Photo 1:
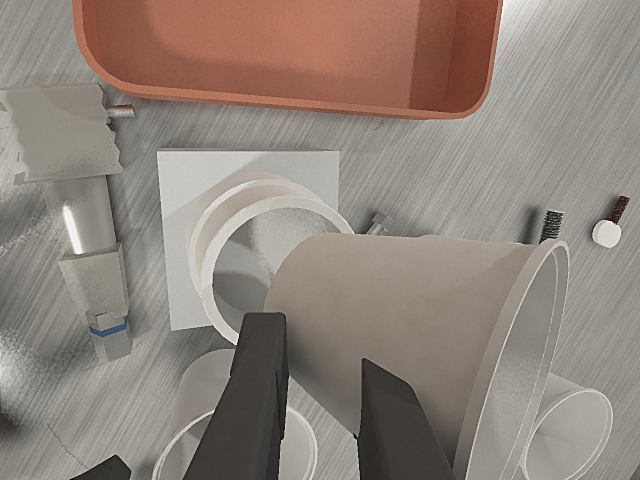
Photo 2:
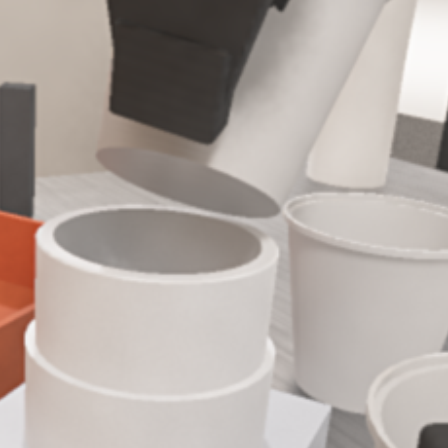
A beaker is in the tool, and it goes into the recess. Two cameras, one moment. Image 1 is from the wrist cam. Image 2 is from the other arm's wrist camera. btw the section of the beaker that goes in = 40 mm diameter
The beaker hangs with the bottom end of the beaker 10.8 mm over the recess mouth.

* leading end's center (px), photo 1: [315, 301]
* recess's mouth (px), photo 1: [286, 278]
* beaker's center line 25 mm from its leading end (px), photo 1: [391, 333]
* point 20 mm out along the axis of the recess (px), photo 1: [307, 305]
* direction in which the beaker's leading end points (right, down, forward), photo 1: [-0.76, -0.21, 0.62]
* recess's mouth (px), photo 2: [157, 237]
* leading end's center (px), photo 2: [186, 184]
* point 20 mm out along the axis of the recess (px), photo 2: [164, 142]
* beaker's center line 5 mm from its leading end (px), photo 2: [194, 162]
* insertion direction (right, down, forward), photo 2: [-0.05, 0.93, 0.35]
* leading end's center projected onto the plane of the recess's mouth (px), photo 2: [182, 234]
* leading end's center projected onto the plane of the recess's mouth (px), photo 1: [303, 287]
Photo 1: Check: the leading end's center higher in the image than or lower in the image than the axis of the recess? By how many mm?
4 mm lower
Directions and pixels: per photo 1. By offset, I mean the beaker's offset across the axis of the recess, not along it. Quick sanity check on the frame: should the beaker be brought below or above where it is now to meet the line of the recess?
Above
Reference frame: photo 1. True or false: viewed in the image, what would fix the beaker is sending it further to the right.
False
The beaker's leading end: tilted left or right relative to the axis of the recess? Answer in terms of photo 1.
left
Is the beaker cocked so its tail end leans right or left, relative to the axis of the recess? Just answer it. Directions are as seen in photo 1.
right
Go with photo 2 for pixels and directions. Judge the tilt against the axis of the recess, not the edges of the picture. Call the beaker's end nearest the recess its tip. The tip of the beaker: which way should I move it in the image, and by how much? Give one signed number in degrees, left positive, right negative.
-13°
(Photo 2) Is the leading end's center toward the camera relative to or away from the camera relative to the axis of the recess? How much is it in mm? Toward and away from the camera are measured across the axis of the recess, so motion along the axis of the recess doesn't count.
4 mm away
